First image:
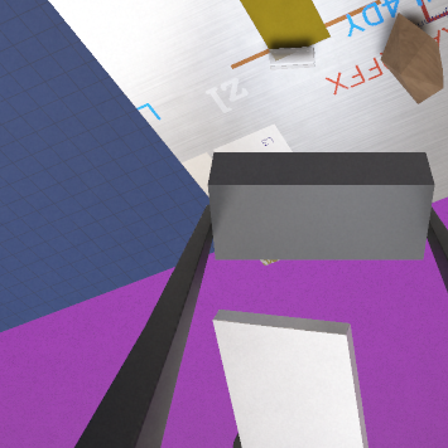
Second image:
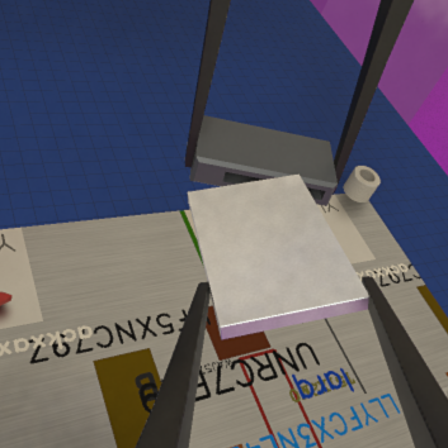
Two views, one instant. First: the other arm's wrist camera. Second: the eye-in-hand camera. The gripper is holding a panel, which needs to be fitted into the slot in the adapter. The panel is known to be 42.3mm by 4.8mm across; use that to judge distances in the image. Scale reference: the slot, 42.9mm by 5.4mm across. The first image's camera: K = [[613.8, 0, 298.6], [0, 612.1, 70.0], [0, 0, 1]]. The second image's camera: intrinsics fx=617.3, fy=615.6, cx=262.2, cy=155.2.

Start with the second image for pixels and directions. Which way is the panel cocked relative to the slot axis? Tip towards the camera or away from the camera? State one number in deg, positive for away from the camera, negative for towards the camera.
+11
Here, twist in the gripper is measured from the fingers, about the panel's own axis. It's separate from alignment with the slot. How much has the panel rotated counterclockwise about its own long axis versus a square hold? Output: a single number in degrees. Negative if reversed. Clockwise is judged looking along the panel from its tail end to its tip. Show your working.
Across its tip, its midline runs from [187, 197] to [298, 179]
Square in the fingers, that would run from [187, 196] to [298, 180]
So it's rolled about 1° counterclockwise
Answer: +1
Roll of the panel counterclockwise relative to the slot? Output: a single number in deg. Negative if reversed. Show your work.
Across its tip, its midline runs from [187, 197] to [298, 179]
Matched to the slot, that would run from [188, 182] to [296, 193]
So it's rolled about 17° counterclockwise
Answer: +17
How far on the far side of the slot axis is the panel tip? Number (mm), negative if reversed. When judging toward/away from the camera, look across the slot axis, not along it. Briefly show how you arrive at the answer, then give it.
The second image: tip at [244, 188], slot at [274, 186]
The first image: tip at [279, 321], slot at [333, 246]
Let g be the gap along the axis, d the offset away from the second image's camera, and s the offset to the right in the second image
s ≈ -11.9 mm
In the second image it looks 0.0 mm out along the axis: 0.67 g + 0.74 d + 0.03 s = 0.0
In the first image it looks 22.4 mm out along the axis: 0.68 g - 0.72 d + 0.16 s = 22.4
Solving: g = 18.5 mm, d = -16.3 mm
Answer: -16.3
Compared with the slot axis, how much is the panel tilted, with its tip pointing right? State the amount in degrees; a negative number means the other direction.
-12
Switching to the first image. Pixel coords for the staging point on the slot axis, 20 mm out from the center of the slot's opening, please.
[331, 290]
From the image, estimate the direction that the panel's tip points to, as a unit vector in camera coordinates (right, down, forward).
[-0.14, -0.94, -0.31]
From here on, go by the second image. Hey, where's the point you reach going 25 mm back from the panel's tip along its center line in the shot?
[259, 225]
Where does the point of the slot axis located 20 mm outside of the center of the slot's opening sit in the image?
[276, 220]
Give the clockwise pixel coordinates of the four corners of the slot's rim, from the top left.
[225, 171], [325, 191], [321, 200], [222, 181]
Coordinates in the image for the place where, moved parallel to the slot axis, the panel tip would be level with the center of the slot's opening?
[244, 156]
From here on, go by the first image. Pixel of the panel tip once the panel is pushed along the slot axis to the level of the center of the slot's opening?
[278, 279]
